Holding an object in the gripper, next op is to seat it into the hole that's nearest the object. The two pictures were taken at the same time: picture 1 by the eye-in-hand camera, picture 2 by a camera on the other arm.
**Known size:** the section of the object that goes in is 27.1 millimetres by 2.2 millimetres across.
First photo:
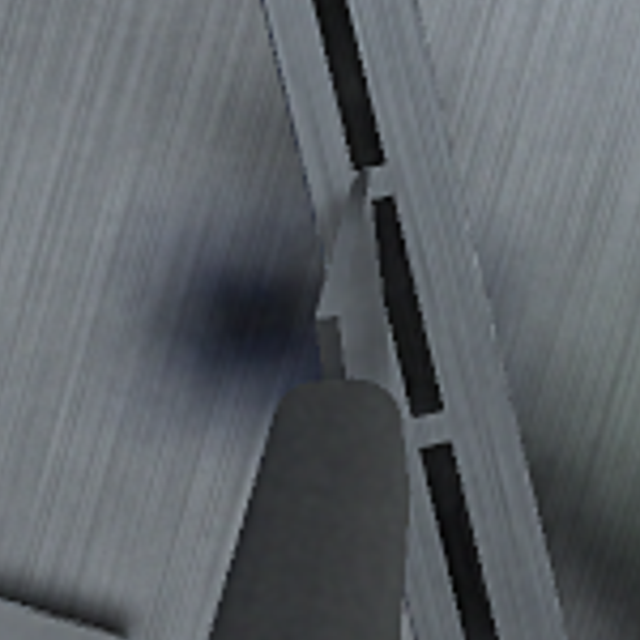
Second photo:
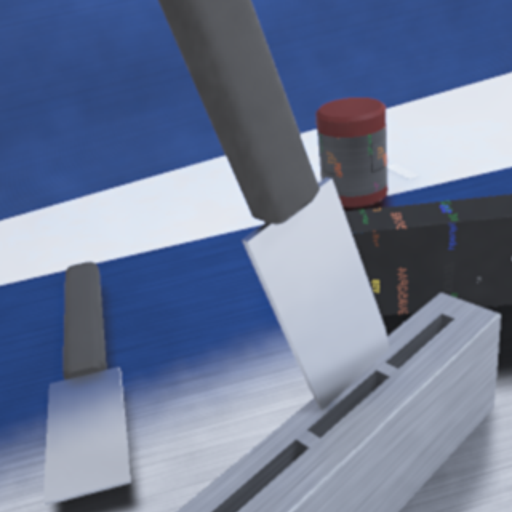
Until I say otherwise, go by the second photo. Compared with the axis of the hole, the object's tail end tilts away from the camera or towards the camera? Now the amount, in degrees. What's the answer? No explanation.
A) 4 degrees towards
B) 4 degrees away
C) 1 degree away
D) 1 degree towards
A
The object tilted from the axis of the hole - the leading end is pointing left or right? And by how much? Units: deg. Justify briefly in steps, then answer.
Leading end at x=355, y=377
50 mm back along its center line: x=296, y=228
If it were straight, that would be at x=345, y=213
The difference has a component of 50.4 px left
At about 4.31 px/mm, that's 50.4 / 4.31 = 11.7 mm
Its tail end leans asin(11.7 / 50) = 14° that way, so its leading end points right
So: right, 14 degrees
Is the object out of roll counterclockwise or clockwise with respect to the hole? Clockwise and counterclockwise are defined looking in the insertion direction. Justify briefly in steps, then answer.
Across its leading end, its midline runs from x=321, y=409 to x=388, y=347
Matched to the hole, that would run from x=325, y=412 to x=383, y=345
So it's rolled about 7° clockwise
So: clockwise
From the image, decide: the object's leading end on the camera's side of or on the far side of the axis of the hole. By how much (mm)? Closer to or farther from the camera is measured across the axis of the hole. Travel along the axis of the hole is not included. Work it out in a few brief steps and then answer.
Leading end at x=355, y=377, hole at x=349, y=402
Gap along the axis ≈ 3.1 mm
Pushed straight in, it lands at x=356, y=386
Its miss has a component of 15.8 px away from the camera
Scale that way ≈ 2.61 px/mm
Offset = 15.8 / 2.61 = 6.1 mm
So: far side, 6.1 mm
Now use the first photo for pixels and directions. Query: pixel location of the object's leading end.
x=375, y=269
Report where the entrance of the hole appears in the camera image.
x=402, y=307
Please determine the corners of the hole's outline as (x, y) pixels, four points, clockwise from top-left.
x=360, y=202, x=393, y=194, x=444, y=410, x=411, y=418
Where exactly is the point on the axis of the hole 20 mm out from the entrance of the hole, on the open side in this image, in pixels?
x=411, y=325
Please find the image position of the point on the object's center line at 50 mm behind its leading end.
x=348, y=426
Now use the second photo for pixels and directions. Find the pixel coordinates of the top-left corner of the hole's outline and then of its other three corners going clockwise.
x=306, y=429, x=376, y=369, x=390, y=376, x=320, y=438
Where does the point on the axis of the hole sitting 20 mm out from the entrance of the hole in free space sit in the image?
x=345, y=342
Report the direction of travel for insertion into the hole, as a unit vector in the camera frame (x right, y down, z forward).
[0.15, 0.88, 0.45]
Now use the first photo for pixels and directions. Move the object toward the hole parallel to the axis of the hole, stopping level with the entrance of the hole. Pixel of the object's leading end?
x=374, y=267
